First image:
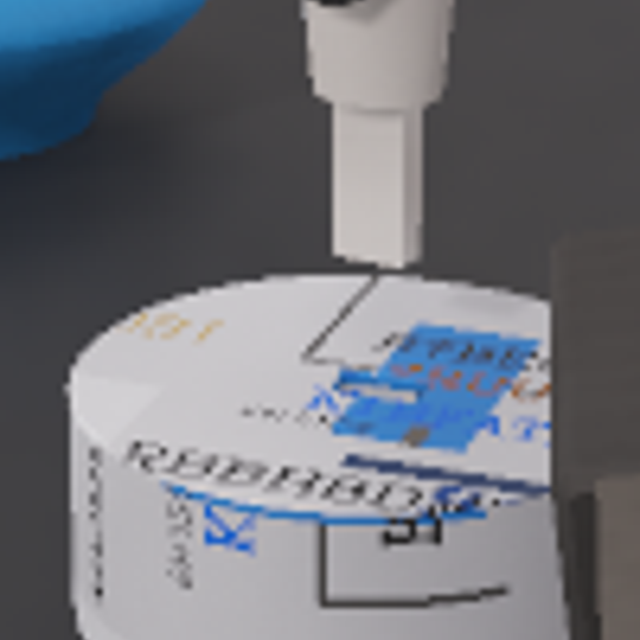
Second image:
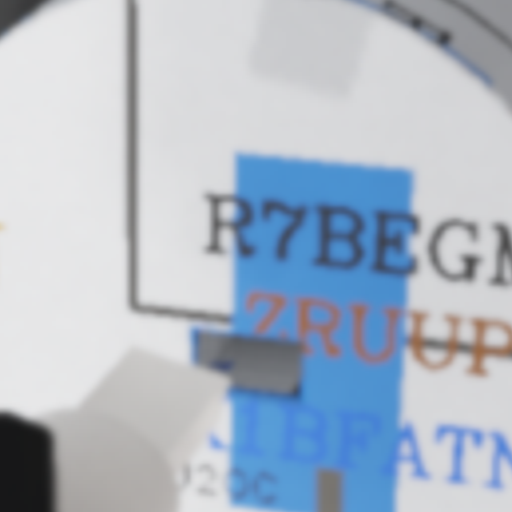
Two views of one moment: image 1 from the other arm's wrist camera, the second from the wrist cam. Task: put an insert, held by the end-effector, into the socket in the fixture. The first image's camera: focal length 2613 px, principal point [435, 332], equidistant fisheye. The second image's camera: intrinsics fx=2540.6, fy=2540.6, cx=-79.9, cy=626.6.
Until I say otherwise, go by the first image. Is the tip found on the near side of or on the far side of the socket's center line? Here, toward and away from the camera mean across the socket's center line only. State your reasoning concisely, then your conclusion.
The first image: tip at [377, 256], socket at [379, 385]
The second image: tip at [176, 383], socket at [246, 366]
Let g be the gap along the axis, d the offset away from the first image's camera, and s the offset to the right in the first image
s ≈ -0.5 mm
In the first image it looks 12.5 mm out along the axis: 0.92 g + 0.4 d = 12.5
In the second image it looks 3.9 mm out along the axis: 0.48 g - 0.57 d - 0.67 s = 3.9
Solving: g = 11.9 mm, d = 3.8 mm
=> Far side

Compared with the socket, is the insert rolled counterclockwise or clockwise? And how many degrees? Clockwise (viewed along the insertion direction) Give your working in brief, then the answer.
Across its tip, its midline runs from [343, 249] to [411, 263]
Matched to the socket, that would run from [340, 252] to [414, 260]
So it's rolled about 12° clockwise
=> Clockwise, 12°

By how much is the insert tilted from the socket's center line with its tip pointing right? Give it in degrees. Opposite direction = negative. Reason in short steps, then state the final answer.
Tip at [377, 256]
20 mm back along its center line: [377, 57]
If it were straight, that would be at [382, 57]
The difference has a component of 4.4 px left
At about 10.65 px/mm, that's 4.4 / 10.65 = 0.4 mm
Its tail end leans asin(0.4 / 20) = 1° that way, so its tip points right
=> 1
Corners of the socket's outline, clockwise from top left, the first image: [345, 370], [428, 382], [413, 401], [329, 388]
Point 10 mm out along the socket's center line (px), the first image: [381, 289]
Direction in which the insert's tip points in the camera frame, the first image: [-0.01, 0.93, 0.38]
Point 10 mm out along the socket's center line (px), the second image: [205, 420]
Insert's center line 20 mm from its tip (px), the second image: [73, 505]
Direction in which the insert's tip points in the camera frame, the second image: [0.41, -0.47, 0.78]
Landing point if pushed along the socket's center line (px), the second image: [226, 320]
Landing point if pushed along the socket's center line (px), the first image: [374, 369]
